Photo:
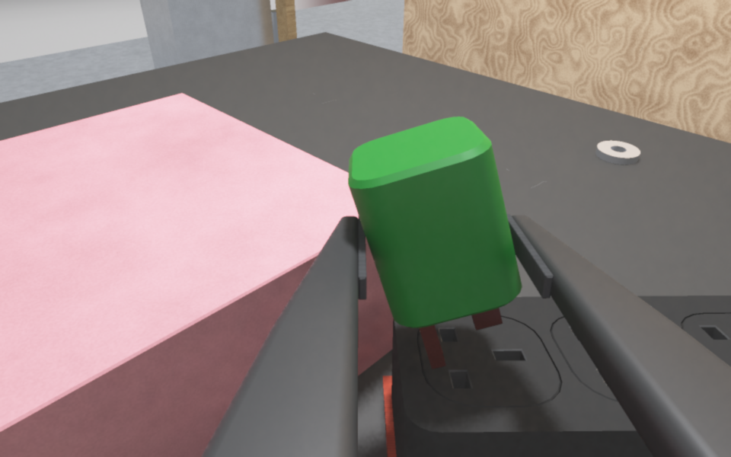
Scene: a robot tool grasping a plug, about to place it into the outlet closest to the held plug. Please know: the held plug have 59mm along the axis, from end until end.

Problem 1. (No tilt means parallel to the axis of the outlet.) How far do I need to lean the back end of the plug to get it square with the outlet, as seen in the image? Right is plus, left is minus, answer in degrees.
16.5°
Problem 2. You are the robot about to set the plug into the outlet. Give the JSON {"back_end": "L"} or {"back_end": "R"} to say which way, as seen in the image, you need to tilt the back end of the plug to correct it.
{"back_end": "R"}
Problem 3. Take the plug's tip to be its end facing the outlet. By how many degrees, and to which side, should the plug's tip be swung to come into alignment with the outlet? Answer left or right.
16.5 degrees, left
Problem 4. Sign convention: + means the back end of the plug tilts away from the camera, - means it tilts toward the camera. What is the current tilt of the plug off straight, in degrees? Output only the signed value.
-4.3
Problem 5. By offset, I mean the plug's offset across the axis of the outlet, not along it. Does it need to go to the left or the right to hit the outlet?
right
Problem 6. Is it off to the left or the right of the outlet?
left
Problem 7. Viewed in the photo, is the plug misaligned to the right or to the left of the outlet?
Left
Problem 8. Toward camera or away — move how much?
2.5 mm away from the camera.
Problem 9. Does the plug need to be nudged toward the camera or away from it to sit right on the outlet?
Away from it
